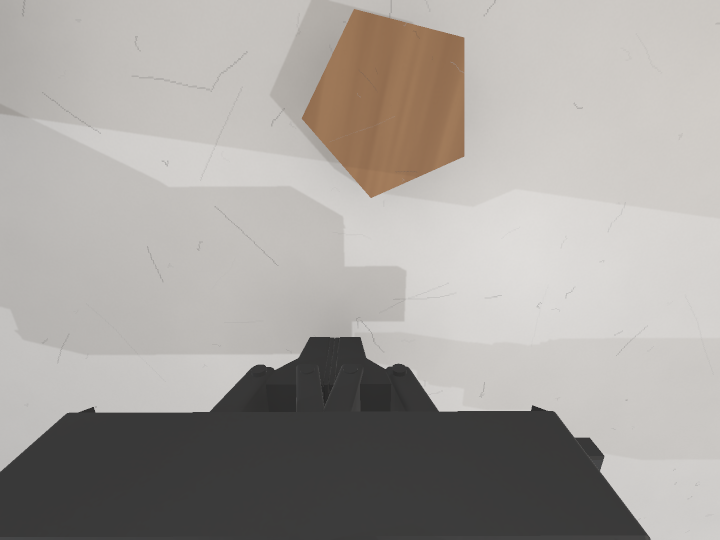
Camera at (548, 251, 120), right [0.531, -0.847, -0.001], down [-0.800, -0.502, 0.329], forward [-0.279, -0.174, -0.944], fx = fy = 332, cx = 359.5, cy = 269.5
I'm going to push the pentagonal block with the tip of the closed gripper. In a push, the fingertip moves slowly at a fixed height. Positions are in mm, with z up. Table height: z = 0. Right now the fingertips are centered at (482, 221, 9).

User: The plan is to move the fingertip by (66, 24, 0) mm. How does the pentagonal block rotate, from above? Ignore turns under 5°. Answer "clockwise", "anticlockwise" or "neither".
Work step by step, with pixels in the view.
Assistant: The push goes from (335, 351) to (377, 165).
In the view, it goes mostly up.
The center of mass is at (388, 112).
The push's line passes through the center of mass.
Pushing up, through the center of mass, slides it with almost no turn.
Answer: neither

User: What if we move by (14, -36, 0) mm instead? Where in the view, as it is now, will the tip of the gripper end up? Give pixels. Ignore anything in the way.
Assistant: (432, 367)

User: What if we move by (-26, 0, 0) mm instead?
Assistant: (302, 398)

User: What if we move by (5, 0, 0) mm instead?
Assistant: (342, 341)
